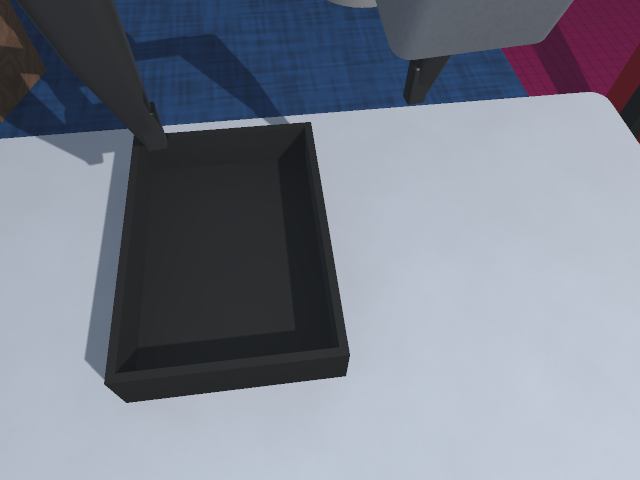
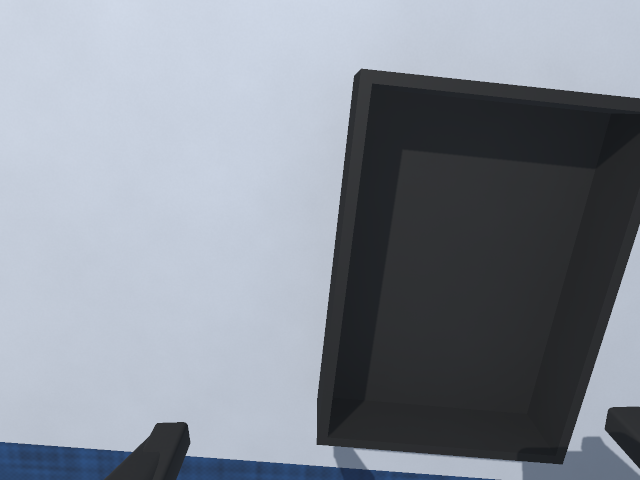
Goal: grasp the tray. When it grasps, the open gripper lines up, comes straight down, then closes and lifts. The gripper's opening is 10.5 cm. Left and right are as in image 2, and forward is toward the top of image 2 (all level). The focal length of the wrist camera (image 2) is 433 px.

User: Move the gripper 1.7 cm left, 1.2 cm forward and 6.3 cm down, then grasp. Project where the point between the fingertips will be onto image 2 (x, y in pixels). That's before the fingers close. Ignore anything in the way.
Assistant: (324, 284)

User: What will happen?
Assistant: It's held firmly, and lifts cleanly.
